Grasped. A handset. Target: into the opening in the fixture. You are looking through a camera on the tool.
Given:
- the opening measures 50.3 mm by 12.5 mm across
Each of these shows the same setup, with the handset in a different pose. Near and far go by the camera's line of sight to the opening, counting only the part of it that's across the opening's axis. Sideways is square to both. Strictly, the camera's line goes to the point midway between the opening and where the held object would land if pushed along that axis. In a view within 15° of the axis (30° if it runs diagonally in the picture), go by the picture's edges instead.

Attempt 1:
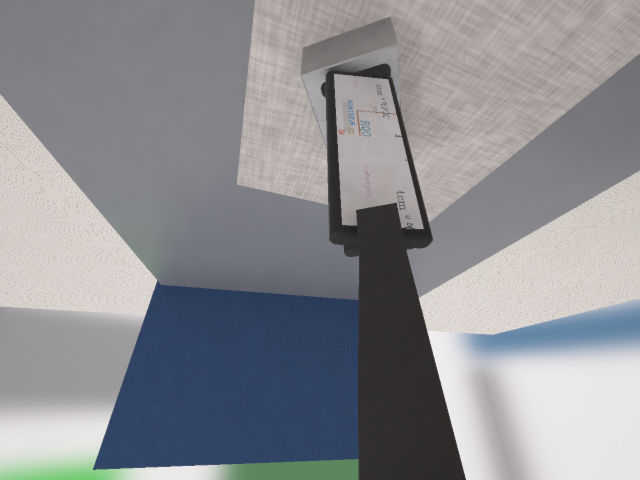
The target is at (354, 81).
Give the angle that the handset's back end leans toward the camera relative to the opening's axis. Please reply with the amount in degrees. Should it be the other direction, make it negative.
-1

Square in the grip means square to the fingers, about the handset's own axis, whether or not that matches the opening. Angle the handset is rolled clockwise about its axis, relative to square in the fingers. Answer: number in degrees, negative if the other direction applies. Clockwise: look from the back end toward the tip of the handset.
+23
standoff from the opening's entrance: 0.8 mm

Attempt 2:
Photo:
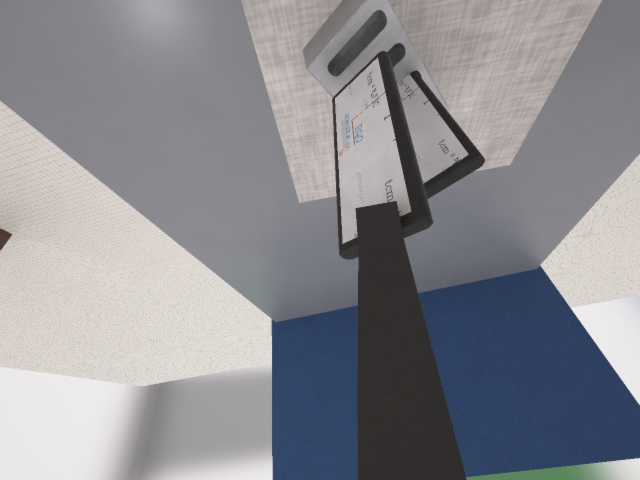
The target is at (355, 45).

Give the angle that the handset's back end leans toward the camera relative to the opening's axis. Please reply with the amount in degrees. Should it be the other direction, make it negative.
-2

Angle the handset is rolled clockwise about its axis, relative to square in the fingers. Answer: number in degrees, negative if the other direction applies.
-29
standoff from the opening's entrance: 24.1 mm

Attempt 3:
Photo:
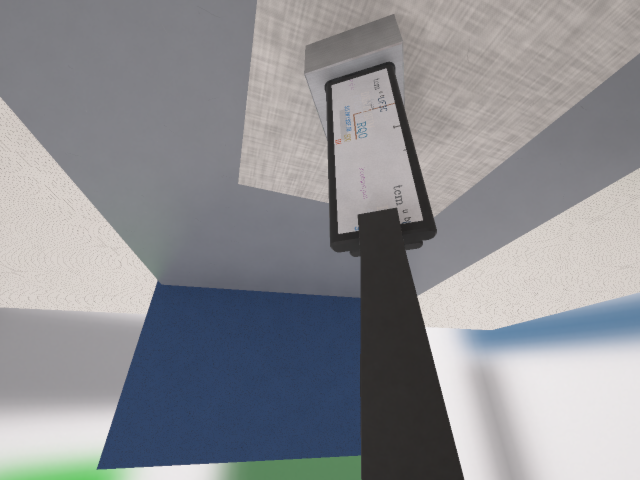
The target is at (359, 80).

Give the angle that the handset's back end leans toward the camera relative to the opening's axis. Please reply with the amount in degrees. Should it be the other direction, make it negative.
0

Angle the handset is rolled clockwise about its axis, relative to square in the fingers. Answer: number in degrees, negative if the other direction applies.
0
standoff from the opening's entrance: 0.1 mm

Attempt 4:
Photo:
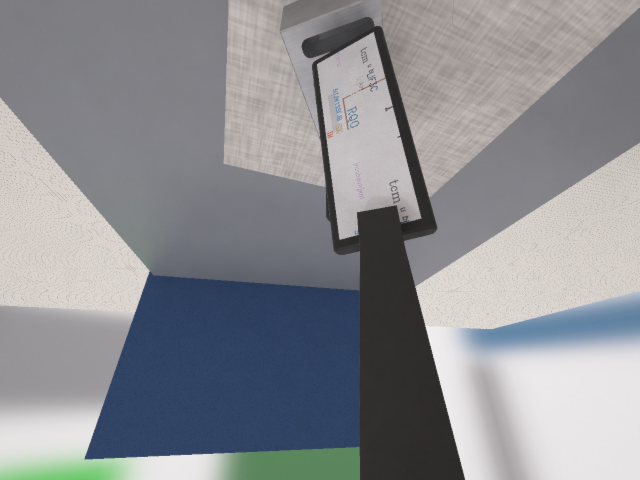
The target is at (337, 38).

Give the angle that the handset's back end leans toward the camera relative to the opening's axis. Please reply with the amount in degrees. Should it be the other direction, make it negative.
-10

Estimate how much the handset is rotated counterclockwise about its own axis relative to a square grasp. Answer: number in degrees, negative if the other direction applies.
+10
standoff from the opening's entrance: 19.1 mm

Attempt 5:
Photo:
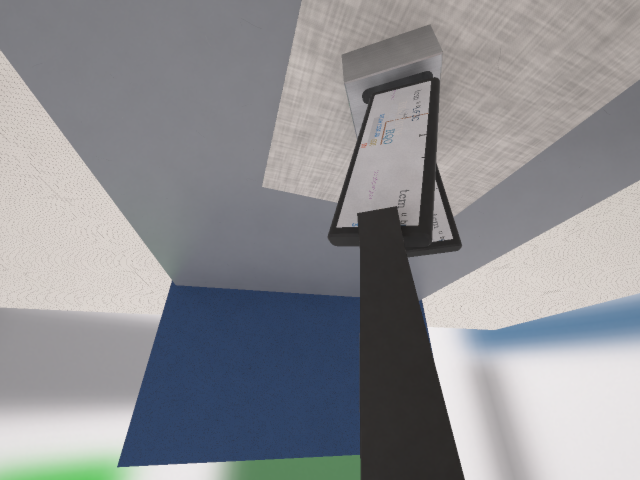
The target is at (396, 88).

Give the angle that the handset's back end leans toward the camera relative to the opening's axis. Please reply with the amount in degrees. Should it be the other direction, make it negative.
+9

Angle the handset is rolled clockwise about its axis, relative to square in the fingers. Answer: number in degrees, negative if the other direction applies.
-7
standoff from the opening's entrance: 5.9 mm

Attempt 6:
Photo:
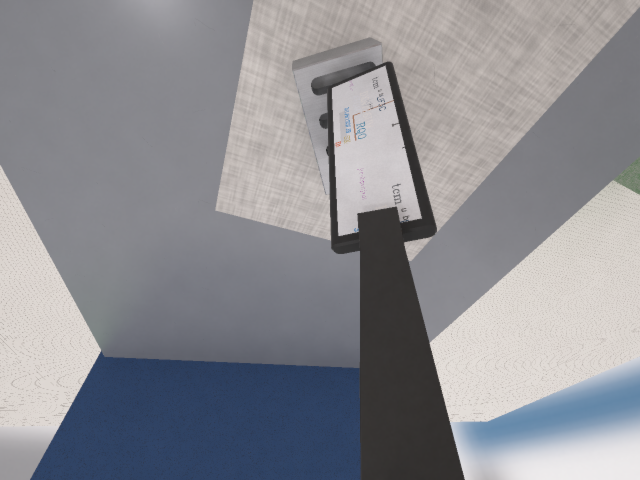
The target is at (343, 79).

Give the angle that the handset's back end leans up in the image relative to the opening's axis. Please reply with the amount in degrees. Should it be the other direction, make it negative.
-18

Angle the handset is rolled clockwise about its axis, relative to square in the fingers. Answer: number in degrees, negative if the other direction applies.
-6

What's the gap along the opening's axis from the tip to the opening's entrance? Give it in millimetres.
Unclear from nearly end-on: roughly 0 to 24 mm. A look from the side would help.

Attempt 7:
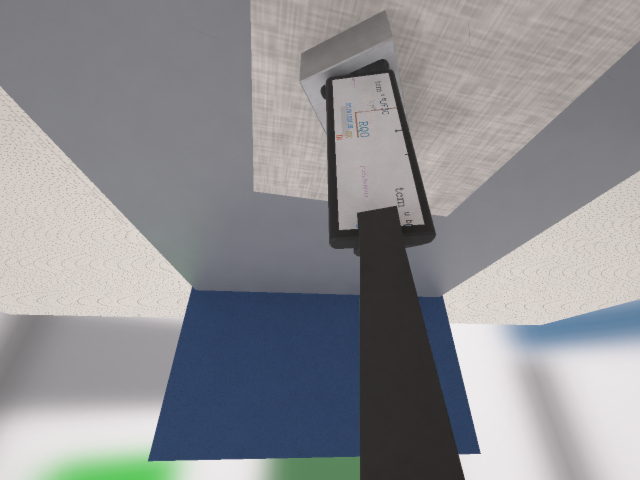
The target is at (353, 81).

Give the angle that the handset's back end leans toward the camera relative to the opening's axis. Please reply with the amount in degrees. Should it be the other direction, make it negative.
0

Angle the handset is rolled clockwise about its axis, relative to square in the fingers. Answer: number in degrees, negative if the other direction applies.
+10
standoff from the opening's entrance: 0.9 mm

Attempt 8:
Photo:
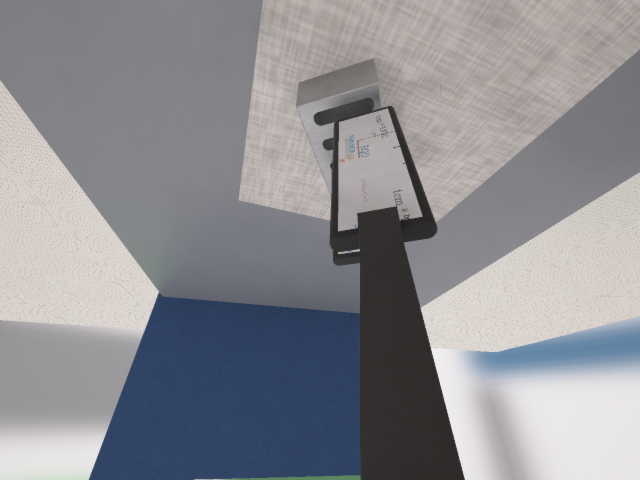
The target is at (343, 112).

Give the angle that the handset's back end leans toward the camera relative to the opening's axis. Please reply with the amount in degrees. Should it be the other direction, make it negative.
+10

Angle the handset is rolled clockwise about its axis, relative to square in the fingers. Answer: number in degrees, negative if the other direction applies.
0
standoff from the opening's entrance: 10.4 mm
